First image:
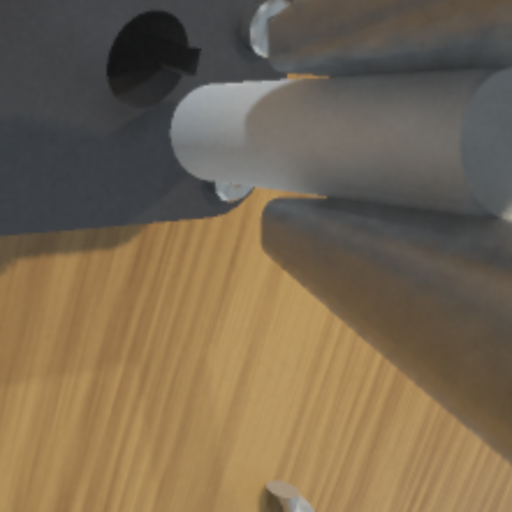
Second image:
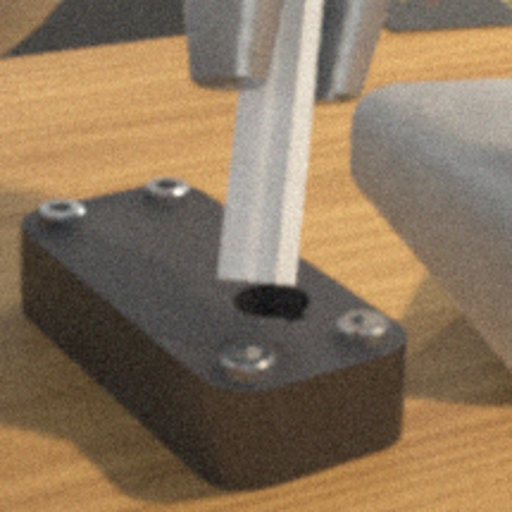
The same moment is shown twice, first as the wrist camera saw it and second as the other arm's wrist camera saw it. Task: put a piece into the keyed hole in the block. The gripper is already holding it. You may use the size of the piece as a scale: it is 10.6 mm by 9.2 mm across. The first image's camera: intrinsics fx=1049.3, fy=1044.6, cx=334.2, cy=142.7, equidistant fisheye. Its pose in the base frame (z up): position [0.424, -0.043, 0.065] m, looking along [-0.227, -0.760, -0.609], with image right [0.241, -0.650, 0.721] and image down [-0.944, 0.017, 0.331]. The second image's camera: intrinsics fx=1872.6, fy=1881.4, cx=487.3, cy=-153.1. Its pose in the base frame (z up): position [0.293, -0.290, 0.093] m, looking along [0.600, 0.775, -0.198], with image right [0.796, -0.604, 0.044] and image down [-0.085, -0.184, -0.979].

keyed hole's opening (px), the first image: (148, 59)
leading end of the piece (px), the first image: (215, 132)
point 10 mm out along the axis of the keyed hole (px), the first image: (217, 91)
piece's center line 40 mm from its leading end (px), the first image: (486, 142)
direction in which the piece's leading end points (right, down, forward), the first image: [-0.51, -0.02, 0.86]
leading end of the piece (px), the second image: (256, 281)
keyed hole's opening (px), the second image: (271, 300)
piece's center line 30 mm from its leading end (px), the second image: (283, 30)
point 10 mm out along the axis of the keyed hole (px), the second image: (273, 224)
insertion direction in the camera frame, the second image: [-0.04, 0.98, 0.20]
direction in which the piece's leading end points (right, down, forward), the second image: [-0.08, 0.97, -0.25]
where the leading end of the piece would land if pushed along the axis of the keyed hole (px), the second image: (255, 326)
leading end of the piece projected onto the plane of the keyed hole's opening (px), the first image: (177, 113)
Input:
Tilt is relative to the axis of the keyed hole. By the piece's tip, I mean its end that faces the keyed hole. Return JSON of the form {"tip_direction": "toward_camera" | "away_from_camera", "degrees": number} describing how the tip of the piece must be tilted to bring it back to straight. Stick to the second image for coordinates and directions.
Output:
{"tip_direction": "away_from_camera", "degrees": 25}
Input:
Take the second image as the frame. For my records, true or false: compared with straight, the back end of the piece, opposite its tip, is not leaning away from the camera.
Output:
False
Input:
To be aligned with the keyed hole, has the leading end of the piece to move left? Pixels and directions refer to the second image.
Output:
no
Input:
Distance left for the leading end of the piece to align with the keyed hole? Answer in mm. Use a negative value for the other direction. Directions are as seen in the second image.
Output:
-2
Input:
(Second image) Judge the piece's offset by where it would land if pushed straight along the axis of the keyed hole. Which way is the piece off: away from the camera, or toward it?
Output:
toward
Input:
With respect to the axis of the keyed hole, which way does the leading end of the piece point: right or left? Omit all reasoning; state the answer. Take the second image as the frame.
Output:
left
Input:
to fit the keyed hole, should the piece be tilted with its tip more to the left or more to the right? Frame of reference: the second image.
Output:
right
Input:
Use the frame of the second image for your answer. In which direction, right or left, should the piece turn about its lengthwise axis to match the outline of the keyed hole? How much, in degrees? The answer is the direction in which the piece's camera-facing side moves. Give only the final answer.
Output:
left, 1 degree
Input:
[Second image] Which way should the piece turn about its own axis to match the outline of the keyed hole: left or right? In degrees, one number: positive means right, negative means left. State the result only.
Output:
-1
